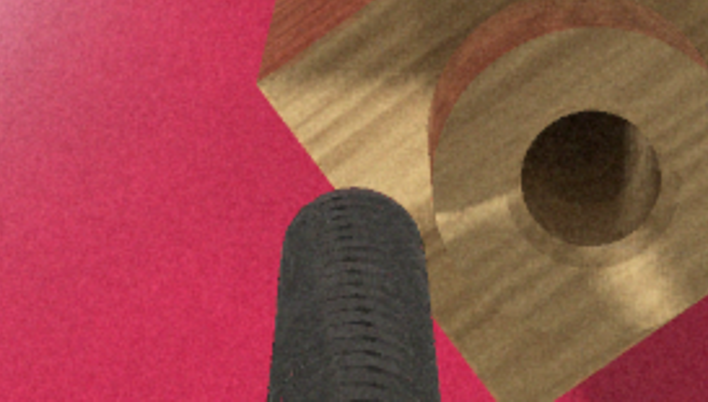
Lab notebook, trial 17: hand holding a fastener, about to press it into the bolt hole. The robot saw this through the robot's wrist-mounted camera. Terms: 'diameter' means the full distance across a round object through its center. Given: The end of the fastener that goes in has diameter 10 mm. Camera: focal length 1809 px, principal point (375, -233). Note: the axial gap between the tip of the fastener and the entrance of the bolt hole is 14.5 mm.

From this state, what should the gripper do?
Shift the fastener 17.8 mm to the right and 3.0 mm away from the viewer. Then guide it straight in.
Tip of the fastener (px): (353, 253)
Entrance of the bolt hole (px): (592, 184)
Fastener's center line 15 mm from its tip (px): (353, 344)
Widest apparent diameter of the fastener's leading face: 140 px
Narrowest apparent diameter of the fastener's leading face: 135 px
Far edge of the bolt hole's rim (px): (602, 252)
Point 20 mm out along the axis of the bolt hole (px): (628, 288)
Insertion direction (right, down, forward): [0.00, -0.11, 0.99]
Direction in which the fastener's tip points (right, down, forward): [-0.01, -0.10, 1.00]
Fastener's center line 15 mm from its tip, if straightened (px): (350, 348)
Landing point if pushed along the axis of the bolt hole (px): (356, 182)
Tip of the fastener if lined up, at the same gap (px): (617, 256)
